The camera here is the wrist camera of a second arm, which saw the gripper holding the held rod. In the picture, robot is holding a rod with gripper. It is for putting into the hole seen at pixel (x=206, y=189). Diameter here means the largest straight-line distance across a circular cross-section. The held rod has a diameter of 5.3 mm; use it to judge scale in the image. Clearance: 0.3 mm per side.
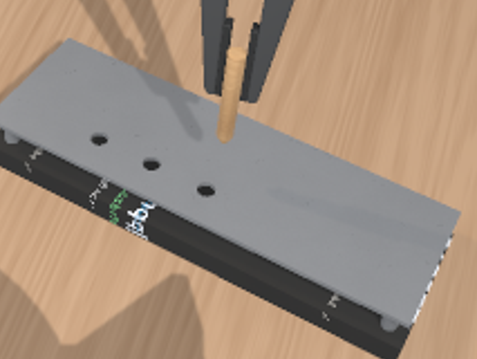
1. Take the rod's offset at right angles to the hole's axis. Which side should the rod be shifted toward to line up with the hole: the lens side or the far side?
the lens side

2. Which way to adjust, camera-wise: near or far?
Near.

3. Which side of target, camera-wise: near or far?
Far.

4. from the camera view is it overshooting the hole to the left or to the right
to the right
